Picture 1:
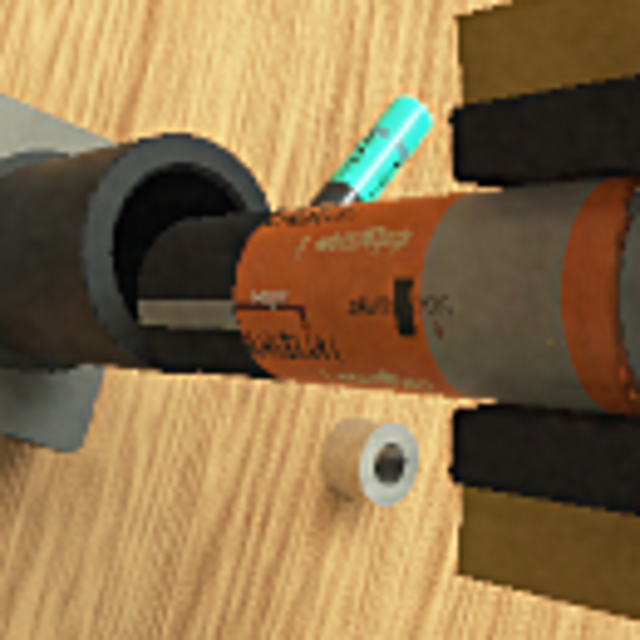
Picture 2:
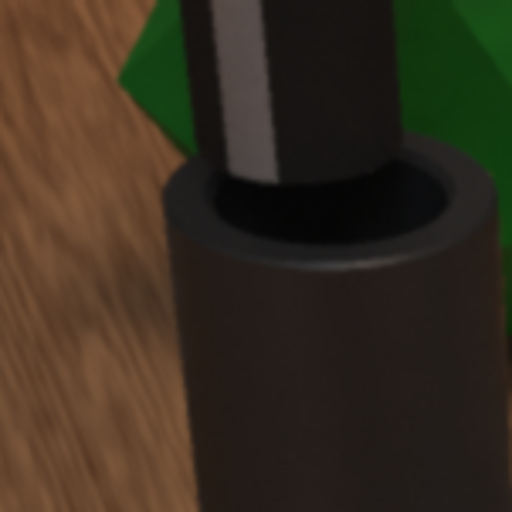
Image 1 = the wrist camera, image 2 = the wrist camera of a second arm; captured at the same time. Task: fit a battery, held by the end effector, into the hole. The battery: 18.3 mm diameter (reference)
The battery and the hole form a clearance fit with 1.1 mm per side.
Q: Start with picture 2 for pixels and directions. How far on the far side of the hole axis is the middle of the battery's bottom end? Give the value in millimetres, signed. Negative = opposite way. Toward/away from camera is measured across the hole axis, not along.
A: 4.5

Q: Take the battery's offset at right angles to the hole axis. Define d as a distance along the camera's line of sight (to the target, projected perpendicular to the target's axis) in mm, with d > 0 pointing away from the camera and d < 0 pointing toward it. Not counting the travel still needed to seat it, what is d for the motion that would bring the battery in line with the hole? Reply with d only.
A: -4.5
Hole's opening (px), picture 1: [187, 253]
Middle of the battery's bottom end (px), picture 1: [199, 295]
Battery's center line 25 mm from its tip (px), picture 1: [339, 295]
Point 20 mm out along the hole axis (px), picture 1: [291, 247]
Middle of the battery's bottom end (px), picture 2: [299, 143]
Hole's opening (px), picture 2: [330, 190]
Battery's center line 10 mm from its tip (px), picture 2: [289, 35]
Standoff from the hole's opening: 2.5 mm
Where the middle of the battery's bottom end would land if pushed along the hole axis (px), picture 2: [302, 169]
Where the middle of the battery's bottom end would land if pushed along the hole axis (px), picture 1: [188, 295]
